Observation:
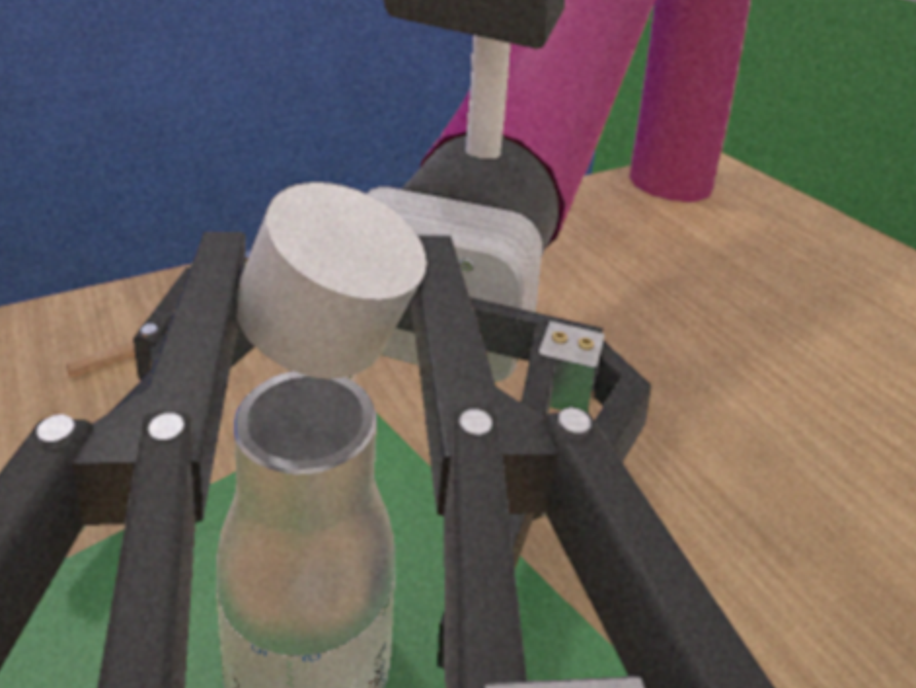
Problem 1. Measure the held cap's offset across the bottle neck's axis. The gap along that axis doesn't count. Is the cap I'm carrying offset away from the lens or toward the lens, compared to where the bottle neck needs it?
It's offset away from the lens.
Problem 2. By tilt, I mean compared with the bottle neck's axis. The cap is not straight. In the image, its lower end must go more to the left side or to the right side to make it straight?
right
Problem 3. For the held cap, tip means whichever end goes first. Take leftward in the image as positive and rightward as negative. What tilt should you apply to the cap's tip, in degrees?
-19°
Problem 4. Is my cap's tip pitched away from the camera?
Yes.
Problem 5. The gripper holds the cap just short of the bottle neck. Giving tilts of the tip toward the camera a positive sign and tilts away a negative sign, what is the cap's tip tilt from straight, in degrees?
-9°
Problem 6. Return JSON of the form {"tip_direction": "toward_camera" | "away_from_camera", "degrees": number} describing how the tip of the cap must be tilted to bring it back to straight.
{"tip_direction": "toward_camera", "degrees": 9}
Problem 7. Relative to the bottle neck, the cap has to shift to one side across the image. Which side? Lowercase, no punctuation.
left
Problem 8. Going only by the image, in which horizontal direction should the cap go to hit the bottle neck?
Leftward
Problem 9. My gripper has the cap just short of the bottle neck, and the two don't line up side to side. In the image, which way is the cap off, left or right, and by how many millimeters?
Right, 1 mm
